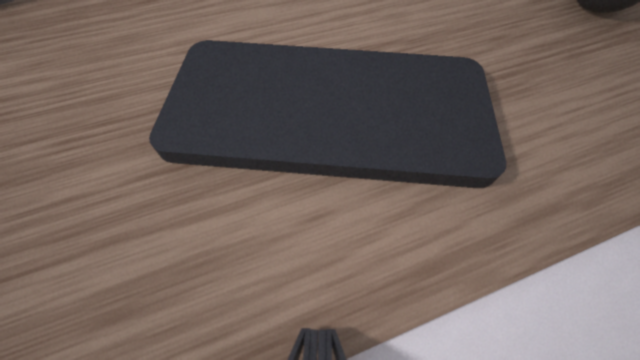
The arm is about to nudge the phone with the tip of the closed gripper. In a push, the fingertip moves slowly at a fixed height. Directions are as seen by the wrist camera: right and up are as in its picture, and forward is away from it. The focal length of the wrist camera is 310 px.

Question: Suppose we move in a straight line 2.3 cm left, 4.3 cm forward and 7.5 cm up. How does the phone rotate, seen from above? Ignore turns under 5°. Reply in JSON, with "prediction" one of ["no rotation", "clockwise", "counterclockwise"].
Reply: {"prediction": "clockwise"}

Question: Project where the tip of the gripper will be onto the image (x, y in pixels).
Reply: (268, 126)

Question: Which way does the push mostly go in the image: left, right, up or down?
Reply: up

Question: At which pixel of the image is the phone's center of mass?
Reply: (328, 106)
